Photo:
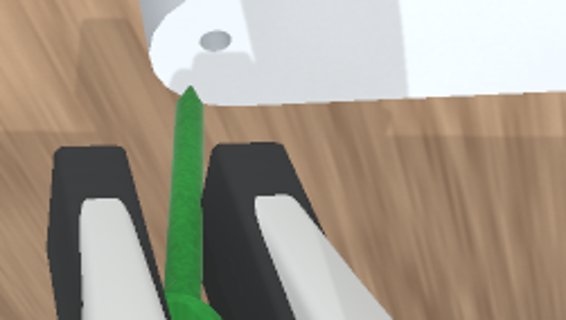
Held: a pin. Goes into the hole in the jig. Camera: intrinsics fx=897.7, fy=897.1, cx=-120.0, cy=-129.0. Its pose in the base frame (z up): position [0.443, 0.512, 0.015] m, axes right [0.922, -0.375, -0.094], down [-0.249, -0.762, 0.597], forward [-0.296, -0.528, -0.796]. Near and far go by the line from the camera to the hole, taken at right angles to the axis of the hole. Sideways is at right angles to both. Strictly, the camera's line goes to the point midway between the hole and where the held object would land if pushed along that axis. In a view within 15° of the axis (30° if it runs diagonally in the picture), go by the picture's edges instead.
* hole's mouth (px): x=215, y=41
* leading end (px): x=190, y=87
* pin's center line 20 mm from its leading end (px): x=186, y=186
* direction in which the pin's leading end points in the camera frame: [0.33, -0.30, 0.90]
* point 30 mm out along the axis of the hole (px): x=276, y=266
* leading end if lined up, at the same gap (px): x=225, y=76
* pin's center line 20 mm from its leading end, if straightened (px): x=225, y=236
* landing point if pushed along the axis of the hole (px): x=182, y=51
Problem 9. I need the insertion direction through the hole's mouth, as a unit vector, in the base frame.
[0.00, 0.00, -1.00]
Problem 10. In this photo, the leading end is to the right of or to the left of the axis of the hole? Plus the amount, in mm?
4.2 mm left
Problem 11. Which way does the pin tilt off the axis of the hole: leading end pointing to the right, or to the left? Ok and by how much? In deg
6.9 degrees right
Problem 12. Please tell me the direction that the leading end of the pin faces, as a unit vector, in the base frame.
[0.11, -0.37, -0.92]
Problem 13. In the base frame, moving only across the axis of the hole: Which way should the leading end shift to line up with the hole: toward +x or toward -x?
+x
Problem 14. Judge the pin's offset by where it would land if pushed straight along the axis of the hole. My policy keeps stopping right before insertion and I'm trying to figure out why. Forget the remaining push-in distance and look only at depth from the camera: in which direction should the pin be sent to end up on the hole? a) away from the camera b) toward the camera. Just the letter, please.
b
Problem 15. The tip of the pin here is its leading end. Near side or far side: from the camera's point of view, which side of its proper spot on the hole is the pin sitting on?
Far side
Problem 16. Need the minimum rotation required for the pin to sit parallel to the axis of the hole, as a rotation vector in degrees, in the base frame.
[22, 7, 0]
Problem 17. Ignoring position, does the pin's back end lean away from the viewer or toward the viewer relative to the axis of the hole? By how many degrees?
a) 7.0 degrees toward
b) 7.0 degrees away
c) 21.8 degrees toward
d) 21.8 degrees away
c
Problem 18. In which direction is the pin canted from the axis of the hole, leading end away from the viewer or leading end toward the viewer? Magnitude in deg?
21.8 degrees away
